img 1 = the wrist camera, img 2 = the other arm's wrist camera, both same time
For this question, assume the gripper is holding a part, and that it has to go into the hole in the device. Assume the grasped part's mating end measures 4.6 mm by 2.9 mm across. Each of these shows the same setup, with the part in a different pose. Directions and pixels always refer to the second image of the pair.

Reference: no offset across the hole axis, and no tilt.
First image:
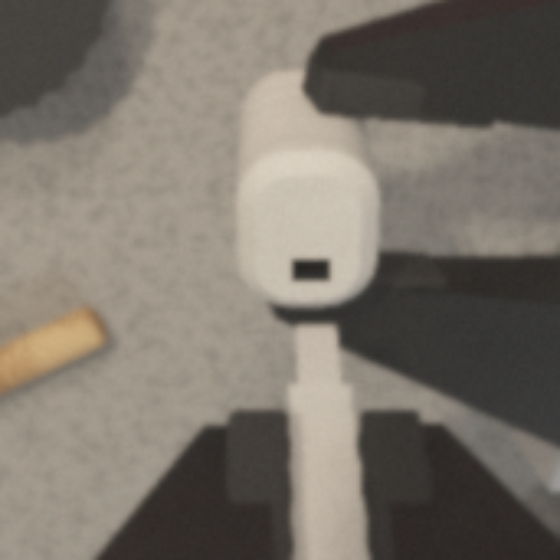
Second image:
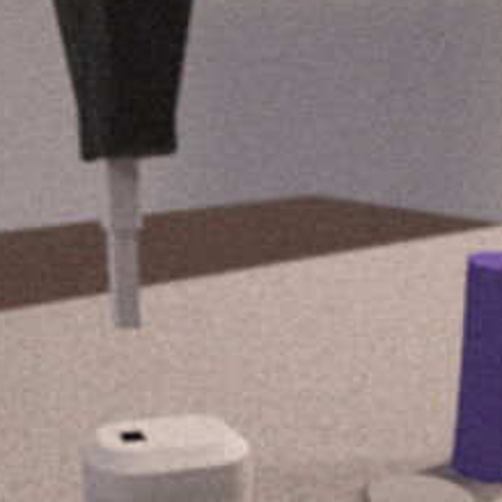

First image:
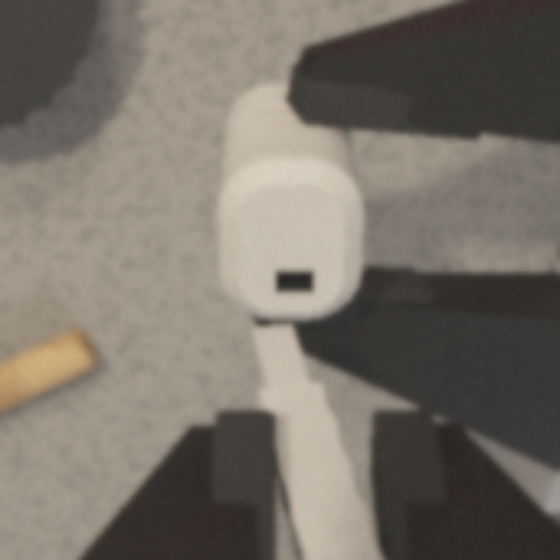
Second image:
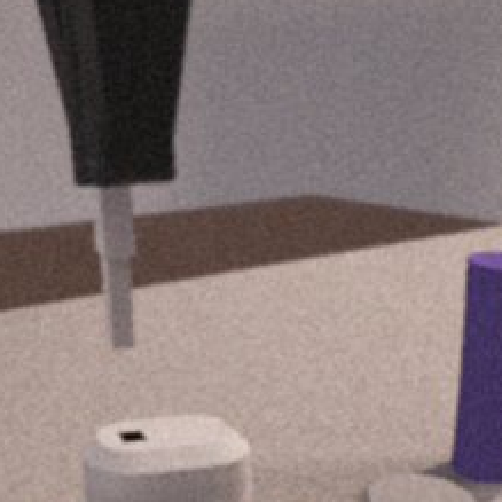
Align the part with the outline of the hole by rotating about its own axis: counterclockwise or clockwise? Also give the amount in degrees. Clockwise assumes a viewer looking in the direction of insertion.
0°
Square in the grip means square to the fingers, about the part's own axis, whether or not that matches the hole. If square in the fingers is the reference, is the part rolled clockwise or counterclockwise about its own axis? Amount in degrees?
0°
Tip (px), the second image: (120, 343)
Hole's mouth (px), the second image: (132, 436)
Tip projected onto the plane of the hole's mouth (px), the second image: (125, 430)
